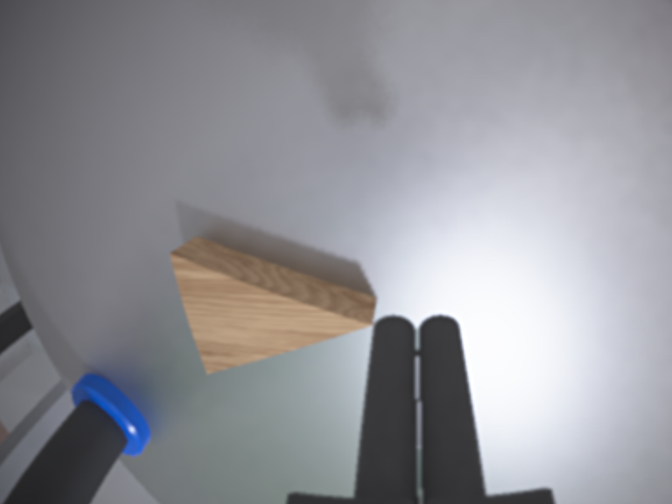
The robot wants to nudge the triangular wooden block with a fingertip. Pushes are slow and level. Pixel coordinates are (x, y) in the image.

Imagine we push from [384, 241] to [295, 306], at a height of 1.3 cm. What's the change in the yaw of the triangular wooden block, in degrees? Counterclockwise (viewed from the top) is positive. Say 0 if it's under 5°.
-23

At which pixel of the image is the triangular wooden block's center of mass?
[250, 309]
